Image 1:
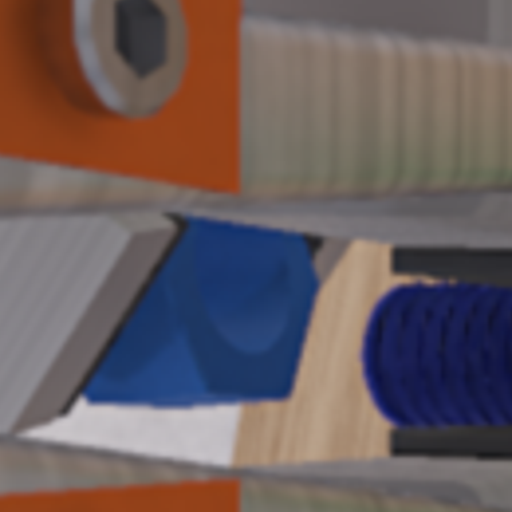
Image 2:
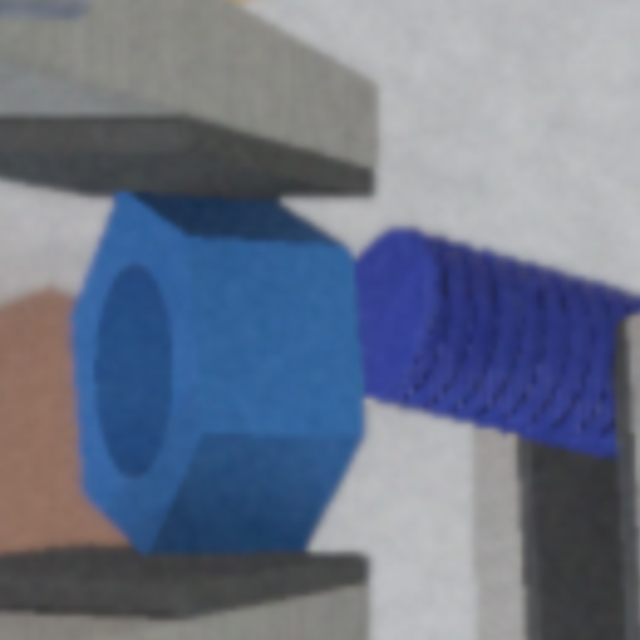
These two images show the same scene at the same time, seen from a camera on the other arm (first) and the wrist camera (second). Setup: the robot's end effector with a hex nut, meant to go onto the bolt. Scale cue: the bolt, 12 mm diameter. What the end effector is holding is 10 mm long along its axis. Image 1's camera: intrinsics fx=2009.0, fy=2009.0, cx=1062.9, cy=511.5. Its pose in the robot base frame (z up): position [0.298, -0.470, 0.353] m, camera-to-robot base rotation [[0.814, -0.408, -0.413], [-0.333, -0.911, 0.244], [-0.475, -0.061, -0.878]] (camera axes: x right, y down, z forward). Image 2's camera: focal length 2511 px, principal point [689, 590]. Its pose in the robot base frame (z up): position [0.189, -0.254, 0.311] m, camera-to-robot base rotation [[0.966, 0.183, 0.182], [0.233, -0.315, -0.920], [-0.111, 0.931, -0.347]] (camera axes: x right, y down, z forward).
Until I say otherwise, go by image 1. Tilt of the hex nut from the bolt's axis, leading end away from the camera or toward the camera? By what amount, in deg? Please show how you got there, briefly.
Leading end at [244, 271]
10 mm back along its center line: [127, 283]
If it were straight, that would be at [141, 270]
The difference has a component of 16.6 px toward the camera
At about 9.92 px/mm, that's 16.6 / 9.92 = 1.7 mm
Its tail end leans asin(1.7 / 10) = 10° that way, so its leading end points away from the camera
Answer: Away, 10 deg
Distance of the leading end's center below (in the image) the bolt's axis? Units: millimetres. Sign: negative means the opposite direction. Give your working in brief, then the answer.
Leading end at [244, 271], bolt at [406, 356]
Gap along the axis ≈ 9.3 mm
Pushed straight on, it lands at [344, 272]
Its miss has a component of 83.5 px up in the image
Scale that way ≈ 13.1 px/mm
Offset = 83.5 / 13.1 = 6.4 mm
Answer: -6.4
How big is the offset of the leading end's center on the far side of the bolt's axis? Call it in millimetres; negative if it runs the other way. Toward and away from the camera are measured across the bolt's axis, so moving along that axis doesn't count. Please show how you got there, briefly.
Image 1: leading end at [244, 271], bolt at [406, 356]
Image 2: leading end at [293, 375], bolt at [378, 311]
Let g be the gap along the axis, d the offset away from image 1's camera, and s the offset downward in image 1
s ≈ -6.4 mm
In image 1 it looks 11.8 mm out along the axis: 0.79 g - 0.61 d - 0.01 s = 11.8
In image 2 it looks 5.1 mm across the axis (down is positive): -0.96 d + 0.28 s = 5.1
Solving: g = 9.3 mm, d = -7.2 mm
Answer: -7.2
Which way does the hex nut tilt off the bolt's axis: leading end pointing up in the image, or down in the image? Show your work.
Leading end at [244, 271]
10 mm back along its center line: [127, 283]
If it were straight, that would be at [141, 270]
The difference has a component of 13.0 px down in the image
At about 12.96 px/mm, that's 13.0 / 12.96 = 1.0 mm
Its tail end leans asin(1.0 / 10) = 6° that way, so its leading end points up in the image
Answer: Up
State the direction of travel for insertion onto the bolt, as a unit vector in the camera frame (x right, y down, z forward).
[0.94, 0.04, -0.33]
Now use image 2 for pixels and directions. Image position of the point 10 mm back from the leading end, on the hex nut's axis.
[135, 371]
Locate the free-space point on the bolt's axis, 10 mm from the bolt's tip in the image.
[242, 276]
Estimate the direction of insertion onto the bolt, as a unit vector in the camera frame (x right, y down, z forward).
[0.77, 0.15, 0.62]
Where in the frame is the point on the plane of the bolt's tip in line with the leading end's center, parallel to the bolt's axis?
[421, 406]
